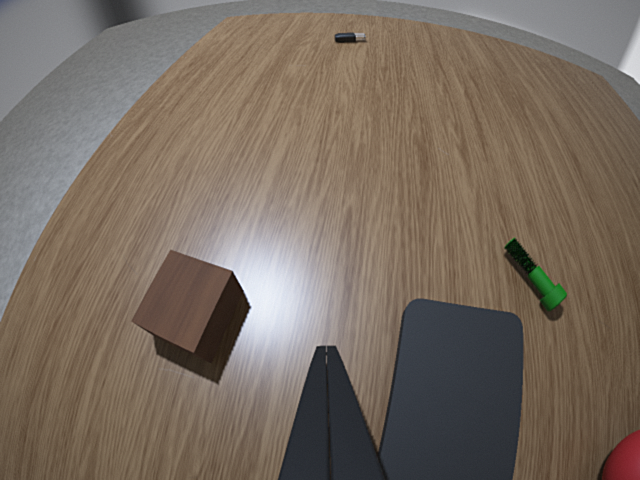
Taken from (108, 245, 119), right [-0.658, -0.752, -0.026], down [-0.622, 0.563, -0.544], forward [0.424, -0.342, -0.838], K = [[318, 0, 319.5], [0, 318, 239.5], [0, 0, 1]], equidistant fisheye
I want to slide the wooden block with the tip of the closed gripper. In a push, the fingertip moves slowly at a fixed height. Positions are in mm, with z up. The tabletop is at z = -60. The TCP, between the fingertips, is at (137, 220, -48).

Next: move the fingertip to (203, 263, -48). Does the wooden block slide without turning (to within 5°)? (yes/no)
yes
